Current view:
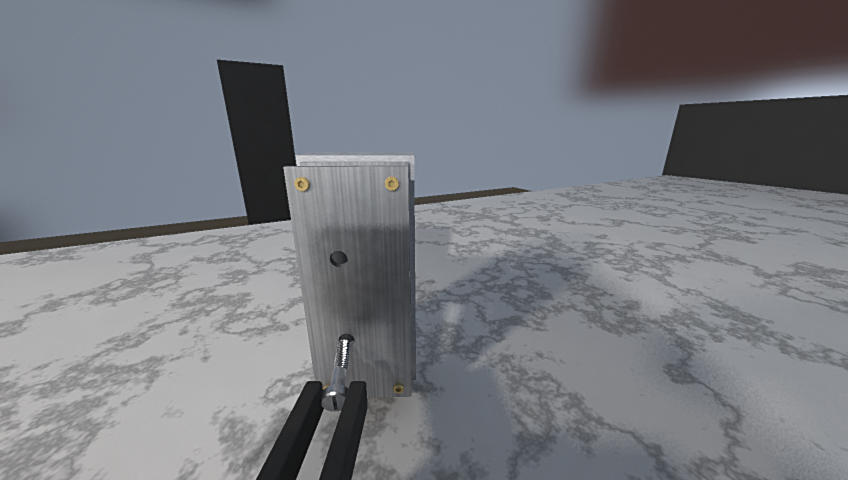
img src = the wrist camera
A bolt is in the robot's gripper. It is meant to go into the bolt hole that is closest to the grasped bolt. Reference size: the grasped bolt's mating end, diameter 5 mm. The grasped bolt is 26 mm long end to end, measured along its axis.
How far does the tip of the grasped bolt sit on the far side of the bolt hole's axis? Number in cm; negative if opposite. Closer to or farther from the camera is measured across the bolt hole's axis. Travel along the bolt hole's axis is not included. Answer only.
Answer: 0.06
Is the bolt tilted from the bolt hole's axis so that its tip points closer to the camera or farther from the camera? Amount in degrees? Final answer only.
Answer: Closer, 6.0°
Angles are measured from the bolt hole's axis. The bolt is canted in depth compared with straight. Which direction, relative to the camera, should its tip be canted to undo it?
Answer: Away from the camera
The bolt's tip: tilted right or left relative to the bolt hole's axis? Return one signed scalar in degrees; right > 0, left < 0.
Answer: -6.4
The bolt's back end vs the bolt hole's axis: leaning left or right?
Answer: Right
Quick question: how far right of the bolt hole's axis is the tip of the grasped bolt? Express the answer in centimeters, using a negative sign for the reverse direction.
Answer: -0.06
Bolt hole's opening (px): (346, 340)
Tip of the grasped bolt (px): (344, 343)
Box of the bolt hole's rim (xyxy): [338, 333, 354, 347]
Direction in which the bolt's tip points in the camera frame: [-0.11, -0.46, 0.88]
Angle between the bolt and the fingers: 13.6°
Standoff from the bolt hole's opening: 0.16 cm
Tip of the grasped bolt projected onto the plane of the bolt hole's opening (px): (344, 341)
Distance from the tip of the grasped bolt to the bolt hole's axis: 0.09 cm
